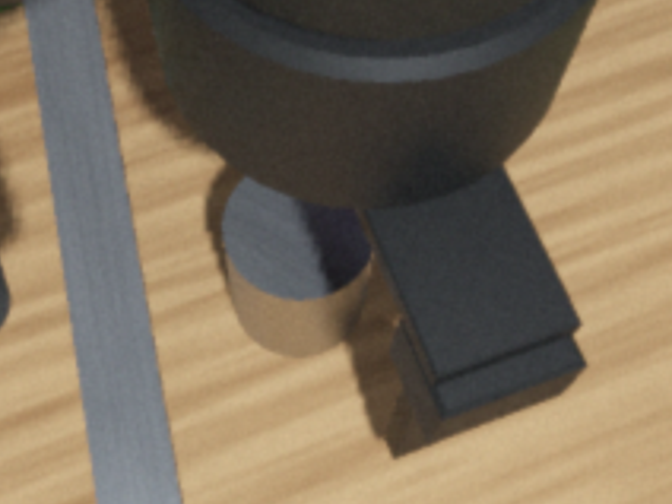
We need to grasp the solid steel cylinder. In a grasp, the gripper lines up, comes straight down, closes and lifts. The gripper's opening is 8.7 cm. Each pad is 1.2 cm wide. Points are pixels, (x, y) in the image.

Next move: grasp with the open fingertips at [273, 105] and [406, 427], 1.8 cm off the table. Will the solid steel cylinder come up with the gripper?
Yes
